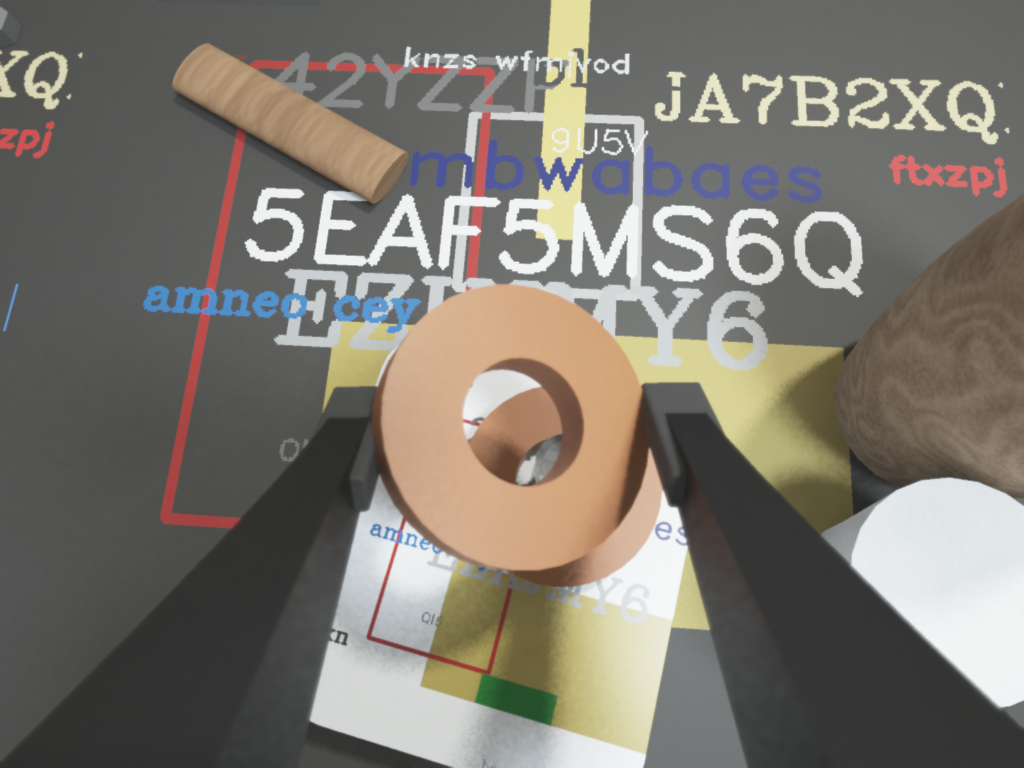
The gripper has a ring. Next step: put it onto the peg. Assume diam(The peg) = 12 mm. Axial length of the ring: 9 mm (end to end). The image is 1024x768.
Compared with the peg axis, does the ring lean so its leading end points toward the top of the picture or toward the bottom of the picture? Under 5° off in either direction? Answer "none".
none
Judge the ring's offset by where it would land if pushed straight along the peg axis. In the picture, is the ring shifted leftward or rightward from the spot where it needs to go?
It's shifted leftward.
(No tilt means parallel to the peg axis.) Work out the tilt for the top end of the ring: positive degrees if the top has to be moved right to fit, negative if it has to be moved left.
-24°
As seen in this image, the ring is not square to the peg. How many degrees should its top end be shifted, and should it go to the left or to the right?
24 degrees, to the left
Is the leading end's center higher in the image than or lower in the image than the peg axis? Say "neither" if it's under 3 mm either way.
higher
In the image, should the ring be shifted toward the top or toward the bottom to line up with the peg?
Toward the bottom
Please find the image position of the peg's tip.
(565, 462)
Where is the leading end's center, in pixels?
(506, 429)
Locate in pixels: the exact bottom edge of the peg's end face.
(566, 484)
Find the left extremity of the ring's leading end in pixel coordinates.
(371, 420)
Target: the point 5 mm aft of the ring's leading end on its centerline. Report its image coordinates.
(517, 424)
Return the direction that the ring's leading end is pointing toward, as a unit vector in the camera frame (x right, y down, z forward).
[-0.37, 0.22, 0.90]
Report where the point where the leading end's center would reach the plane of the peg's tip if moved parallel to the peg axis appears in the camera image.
(509, 442)
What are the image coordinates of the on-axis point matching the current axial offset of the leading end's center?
(568, 450)
